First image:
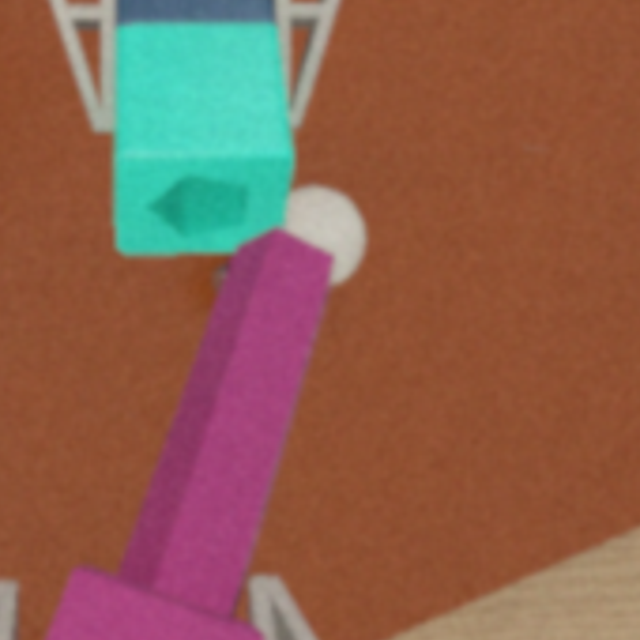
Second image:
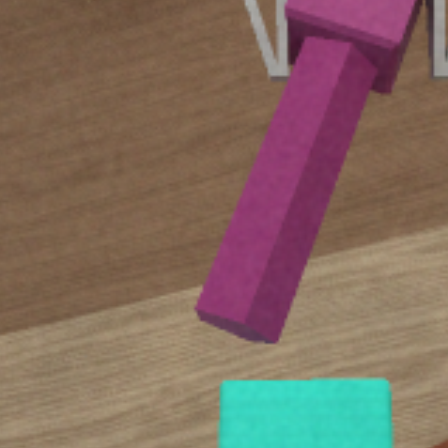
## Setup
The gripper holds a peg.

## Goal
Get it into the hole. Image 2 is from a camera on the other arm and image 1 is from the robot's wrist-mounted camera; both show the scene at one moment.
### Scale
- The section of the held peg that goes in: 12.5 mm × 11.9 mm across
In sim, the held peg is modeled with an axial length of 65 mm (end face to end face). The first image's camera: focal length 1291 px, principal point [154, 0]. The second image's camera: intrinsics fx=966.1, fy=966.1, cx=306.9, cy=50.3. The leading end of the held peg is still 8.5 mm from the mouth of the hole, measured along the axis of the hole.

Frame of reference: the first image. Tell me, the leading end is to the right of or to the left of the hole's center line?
right

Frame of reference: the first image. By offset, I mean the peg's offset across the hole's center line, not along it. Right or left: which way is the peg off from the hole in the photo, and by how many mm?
Right, 10 mm

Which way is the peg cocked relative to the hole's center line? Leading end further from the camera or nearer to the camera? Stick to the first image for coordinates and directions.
further

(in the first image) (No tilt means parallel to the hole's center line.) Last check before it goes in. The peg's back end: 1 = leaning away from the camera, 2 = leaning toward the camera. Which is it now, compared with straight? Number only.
2

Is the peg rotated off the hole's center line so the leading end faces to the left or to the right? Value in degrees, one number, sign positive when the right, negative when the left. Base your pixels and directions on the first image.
20

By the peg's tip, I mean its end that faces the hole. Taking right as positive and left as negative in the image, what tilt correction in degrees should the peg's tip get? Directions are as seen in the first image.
-20°
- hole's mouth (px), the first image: [201, 206]
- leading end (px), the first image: [288, 261]
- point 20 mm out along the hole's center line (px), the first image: [210, 350]
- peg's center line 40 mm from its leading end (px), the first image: [185, 582]
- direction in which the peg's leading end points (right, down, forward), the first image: [0.33, -0.66, 0.68]
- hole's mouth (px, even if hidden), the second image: [305, 391]
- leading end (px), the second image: [232, 327]
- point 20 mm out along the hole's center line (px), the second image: [304, 246]
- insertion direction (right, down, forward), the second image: [0.01, 0.89, -0.46]
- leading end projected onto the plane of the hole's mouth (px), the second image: [231, 391]
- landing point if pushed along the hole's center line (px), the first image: [282, 203]
